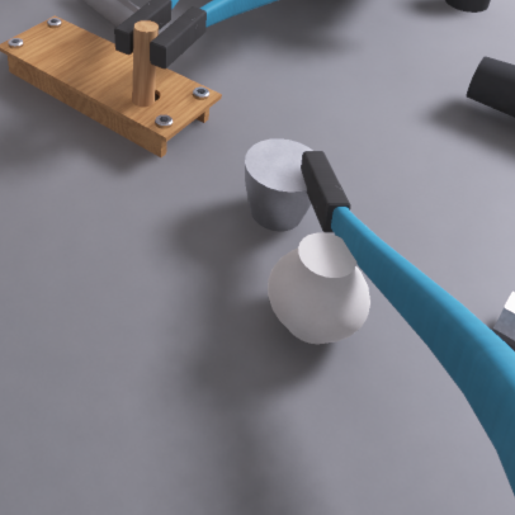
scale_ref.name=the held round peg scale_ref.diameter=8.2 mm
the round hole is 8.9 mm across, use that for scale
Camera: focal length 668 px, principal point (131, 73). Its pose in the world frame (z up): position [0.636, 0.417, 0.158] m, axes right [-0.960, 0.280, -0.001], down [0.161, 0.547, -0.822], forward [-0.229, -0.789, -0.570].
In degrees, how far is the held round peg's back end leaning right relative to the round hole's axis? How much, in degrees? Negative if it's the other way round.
+1
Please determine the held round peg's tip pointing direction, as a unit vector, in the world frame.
[0.04, 0.04, -1.00]
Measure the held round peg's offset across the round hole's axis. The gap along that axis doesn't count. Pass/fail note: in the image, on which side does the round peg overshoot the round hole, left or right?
Left
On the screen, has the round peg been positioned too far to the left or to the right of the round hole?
It has been positioned too far to the left.
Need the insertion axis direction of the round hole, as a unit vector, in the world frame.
[0.00, 0.00, -1.00]
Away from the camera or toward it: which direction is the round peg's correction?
Away from the camera.
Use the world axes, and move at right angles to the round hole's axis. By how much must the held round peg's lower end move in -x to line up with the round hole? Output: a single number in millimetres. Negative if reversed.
+3.0
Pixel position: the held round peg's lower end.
(143, 100)
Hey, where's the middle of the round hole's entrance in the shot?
(148, 95)
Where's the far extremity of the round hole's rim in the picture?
(148, 87)
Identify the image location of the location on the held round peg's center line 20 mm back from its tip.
(145, 52)
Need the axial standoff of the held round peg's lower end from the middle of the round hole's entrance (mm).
0.4
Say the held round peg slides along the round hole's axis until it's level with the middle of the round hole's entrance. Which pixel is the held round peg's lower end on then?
(143, 101)
